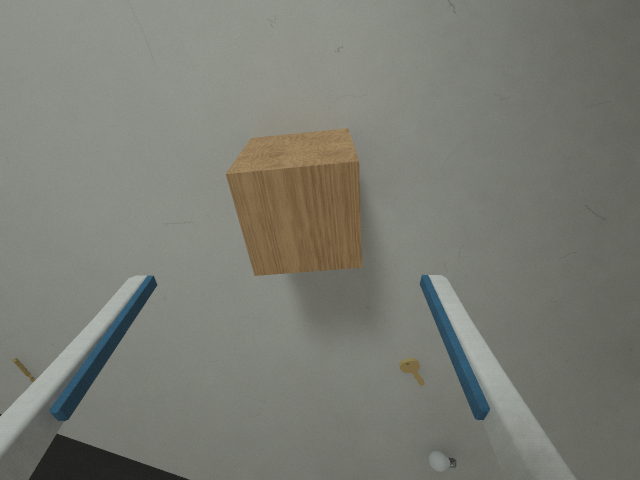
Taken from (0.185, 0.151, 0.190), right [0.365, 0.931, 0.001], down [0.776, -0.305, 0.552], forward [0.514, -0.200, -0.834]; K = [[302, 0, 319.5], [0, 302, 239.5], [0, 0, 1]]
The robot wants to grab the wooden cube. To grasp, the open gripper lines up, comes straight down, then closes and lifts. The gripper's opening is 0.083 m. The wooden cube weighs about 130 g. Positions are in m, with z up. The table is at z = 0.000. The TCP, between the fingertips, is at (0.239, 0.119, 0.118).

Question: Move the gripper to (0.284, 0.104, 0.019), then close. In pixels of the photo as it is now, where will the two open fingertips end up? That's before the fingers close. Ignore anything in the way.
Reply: (246, 236) and (369, 236)

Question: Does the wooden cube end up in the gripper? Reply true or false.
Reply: false
